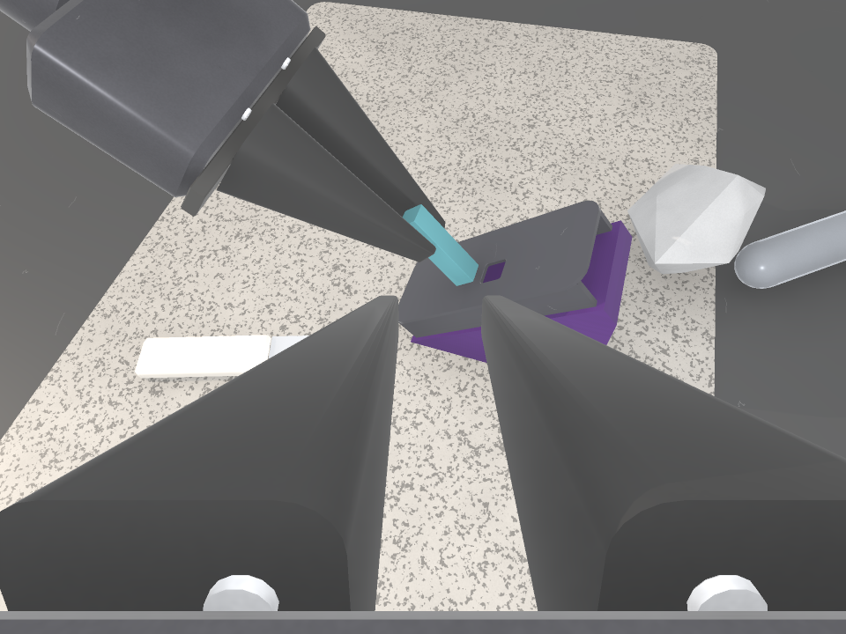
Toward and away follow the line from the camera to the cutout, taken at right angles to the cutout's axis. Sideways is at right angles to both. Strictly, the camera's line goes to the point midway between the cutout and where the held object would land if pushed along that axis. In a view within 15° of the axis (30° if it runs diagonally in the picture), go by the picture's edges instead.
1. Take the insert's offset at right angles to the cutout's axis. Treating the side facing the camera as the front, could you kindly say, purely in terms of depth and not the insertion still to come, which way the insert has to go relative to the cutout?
Toward the front

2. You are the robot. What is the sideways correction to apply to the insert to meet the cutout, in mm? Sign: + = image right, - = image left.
+10.4 mm

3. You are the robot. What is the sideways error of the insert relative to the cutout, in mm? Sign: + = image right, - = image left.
-10.4 mm
